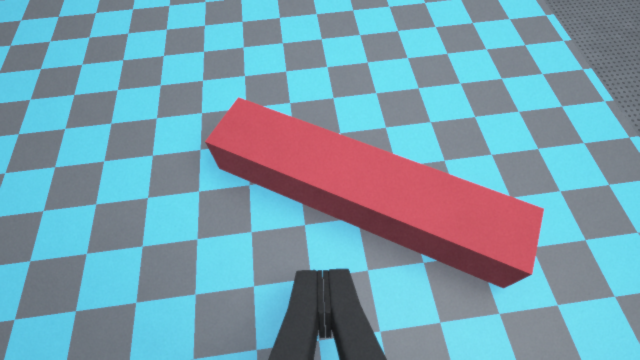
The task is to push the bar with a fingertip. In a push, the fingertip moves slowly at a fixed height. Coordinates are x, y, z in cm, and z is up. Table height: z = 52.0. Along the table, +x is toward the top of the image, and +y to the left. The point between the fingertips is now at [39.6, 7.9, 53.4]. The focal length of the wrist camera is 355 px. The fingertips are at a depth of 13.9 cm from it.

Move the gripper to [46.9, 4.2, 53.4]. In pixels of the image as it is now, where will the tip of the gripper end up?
[398, 130]

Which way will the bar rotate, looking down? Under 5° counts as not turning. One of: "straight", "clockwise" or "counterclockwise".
counterclockwise

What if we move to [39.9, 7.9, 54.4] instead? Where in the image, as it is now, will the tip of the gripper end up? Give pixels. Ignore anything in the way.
[322, 269]

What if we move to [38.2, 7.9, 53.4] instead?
[323, 319]

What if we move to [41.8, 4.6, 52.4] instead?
[398, 237]
